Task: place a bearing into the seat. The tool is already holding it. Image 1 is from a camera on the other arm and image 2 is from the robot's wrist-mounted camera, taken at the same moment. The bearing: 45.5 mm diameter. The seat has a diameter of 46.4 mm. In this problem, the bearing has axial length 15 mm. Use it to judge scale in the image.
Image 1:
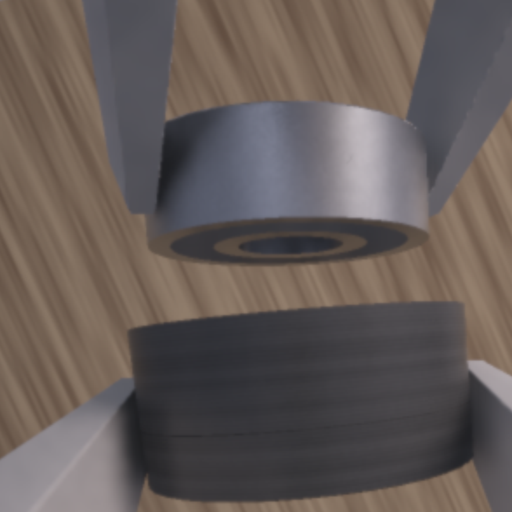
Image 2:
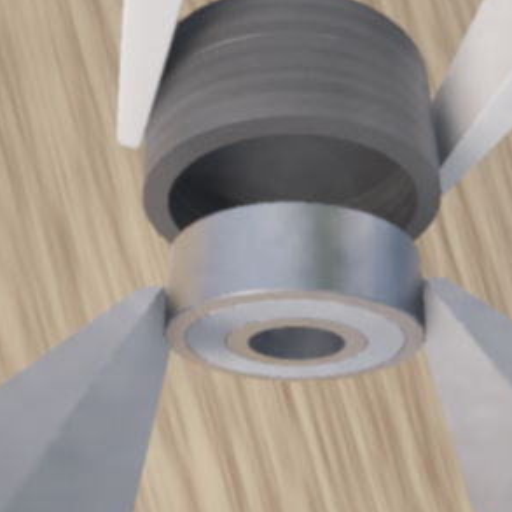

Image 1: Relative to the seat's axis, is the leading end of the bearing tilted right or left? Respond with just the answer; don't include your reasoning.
left

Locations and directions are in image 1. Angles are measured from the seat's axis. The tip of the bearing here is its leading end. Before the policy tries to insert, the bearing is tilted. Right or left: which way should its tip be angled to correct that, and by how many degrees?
Right, 2 degrees
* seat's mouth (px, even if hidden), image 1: [298, 318]

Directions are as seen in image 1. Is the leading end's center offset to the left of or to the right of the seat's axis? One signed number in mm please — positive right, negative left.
-0.1
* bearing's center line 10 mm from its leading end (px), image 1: [286, 182]
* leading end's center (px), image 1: [290, 245]
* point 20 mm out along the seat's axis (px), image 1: [286, 193]

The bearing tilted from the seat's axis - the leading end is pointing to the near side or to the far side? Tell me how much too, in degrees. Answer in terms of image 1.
near side, 1 deg

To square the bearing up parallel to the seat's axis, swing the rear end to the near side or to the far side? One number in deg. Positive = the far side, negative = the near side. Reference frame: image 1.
-1
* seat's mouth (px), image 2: [295, 211]
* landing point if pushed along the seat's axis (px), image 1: [298, 318]
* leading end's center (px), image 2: [297, 268]
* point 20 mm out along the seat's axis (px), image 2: [299, 310]
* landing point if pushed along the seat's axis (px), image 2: [295, 212]
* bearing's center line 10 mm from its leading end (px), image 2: [297, 319]

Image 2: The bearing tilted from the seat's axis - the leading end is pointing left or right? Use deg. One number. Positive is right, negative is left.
2

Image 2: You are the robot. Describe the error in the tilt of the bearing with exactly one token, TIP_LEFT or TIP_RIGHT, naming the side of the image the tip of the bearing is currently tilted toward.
TIP_RIGHT
